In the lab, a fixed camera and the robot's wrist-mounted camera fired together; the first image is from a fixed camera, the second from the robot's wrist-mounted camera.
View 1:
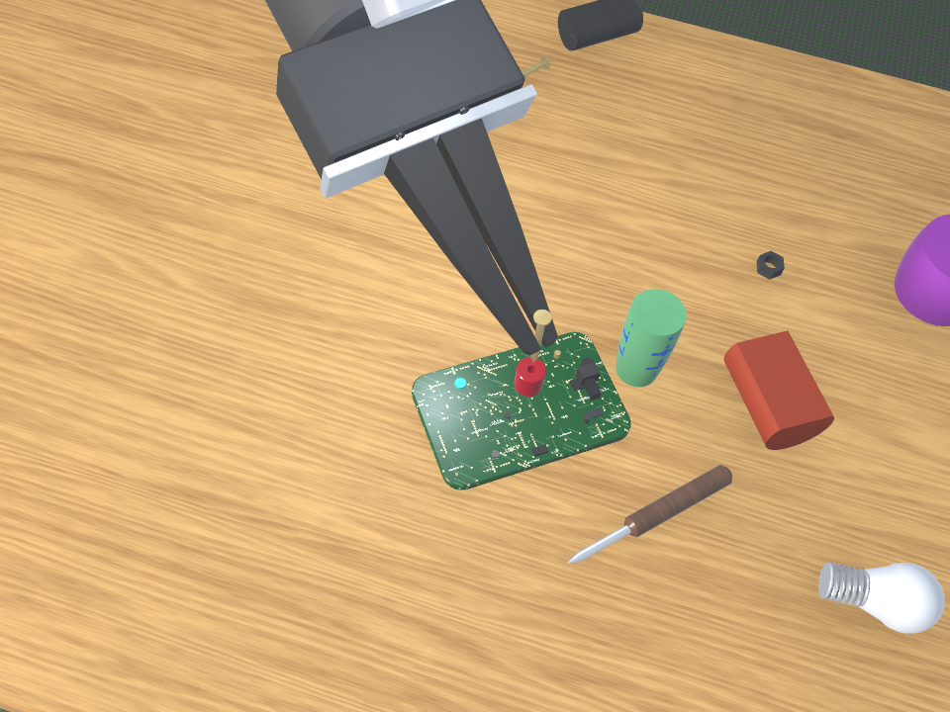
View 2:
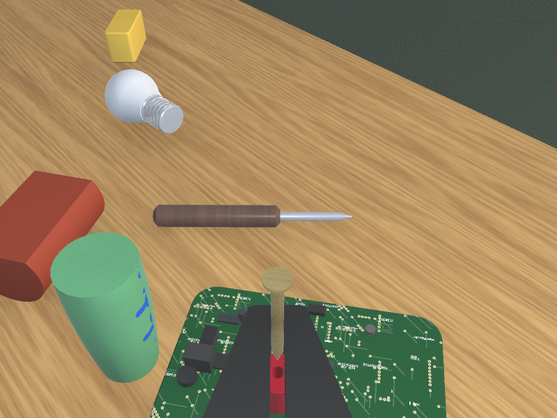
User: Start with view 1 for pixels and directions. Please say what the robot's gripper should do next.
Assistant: It's lined up and straight, so slide it straight in.
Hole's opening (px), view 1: (531, 369)
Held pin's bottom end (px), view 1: (533, 361)
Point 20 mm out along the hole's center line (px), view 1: (536, 347)
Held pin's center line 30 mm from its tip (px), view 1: (540, 328)
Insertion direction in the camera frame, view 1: [-0.06, 0.51, 0.86]
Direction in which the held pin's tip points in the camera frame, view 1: [-0.05, 0.51, 0.86]
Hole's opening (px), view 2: (277, 372)
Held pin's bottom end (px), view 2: (277, 359)
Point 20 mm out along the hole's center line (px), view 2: (277, 337)
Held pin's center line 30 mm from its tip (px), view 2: (277, 300)
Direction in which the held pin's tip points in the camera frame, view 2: [0.00, 0.73, 0.68]
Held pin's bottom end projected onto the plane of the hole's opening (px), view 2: (277, 371)
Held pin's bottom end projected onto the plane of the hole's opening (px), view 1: (531, 369)
